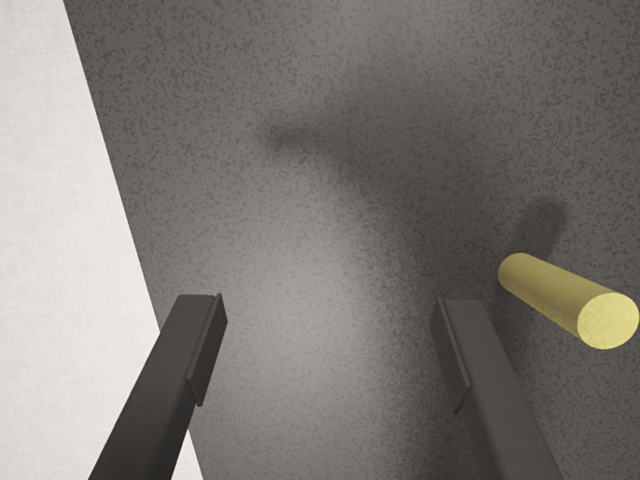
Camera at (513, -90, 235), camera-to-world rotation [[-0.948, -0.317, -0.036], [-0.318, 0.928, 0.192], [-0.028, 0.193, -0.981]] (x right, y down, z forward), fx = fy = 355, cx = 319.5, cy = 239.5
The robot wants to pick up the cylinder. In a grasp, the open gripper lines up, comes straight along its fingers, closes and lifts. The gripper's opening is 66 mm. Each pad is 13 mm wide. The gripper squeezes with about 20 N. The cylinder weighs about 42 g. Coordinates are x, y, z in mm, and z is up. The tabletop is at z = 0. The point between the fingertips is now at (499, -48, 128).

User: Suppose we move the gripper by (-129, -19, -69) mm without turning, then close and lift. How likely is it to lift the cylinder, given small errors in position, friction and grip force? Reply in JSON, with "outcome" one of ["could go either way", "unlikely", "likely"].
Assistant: {"outcome": "likely"}

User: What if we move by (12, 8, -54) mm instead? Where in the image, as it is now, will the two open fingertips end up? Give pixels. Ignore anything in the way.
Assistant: (228, 271) and (368, 273)

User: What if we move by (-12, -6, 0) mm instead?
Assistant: (266, 301) and (475, 305)

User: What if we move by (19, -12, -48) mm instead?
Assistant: (223, 228) and (371, 230)
